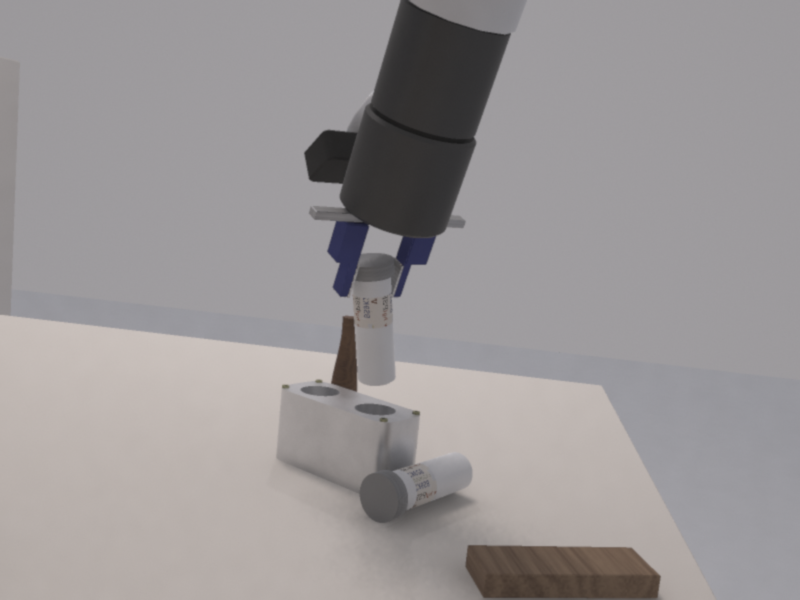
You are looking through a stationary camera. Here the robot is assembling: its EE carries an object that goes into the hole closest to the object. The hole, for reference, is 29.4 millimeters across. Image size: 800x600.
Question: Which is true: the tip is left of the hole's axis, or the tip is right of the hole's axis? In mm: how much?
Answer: left, 0.8 mm

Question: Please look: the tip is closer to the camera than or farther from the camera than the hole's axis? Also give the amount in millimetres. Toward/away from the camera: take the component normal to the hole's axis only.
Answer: Hard to tell from this view: somewhere between 2.0 mm closer and 10.0 mm farther. I'd look again from closer, or from another side.

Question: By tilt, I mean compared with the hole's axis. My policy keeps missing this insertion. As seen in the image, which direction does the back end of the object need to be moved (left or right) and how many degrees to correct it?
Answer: Right, 8 degrees

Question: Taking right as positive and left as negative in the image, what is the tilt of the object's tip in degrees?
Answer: 8°

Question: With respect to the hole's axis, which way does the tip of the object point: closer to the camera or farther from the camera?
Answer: farther
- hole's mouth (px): (375, 409)
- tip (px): (377, 378)
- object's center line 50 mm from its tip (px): (373, 311)
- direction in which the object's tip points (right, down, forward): [0.04, 0.94, 0.34]
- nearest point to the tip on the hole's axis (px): (378, 379)
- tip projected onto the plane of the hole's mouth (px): (374, 408)
